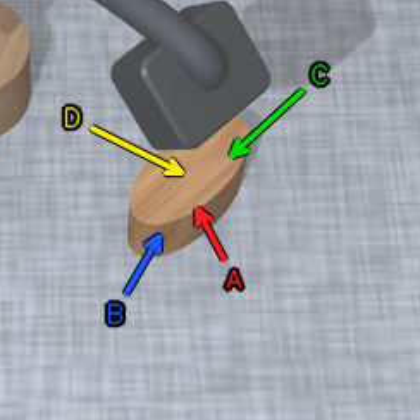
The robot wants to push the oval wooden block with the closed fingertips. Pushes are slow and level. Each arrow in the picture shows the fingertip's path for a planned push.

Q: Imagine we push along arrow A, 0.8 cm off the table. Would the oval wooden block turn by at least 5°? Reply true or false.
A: false
